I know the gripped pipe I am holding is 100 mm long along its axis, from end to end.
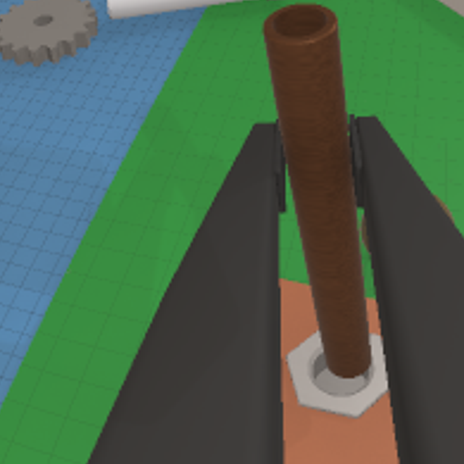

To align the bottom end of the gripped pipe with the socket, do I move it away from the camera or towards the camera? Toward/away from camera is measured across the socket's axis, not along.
Away

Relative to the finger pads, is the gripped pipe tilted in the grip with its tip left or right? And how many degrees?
Right, 3°
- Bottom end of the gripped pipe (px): (348, 358)
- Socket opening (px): (341, 368)
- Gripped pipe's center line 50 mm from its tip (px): (329, 235)
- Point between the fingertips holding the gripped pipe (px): (316, 137)
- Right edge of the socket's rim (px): (369, 369)
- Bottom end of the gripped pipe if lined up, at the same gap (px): (341, 349)
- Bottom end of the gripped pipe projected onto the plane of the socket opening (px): (347, 376)
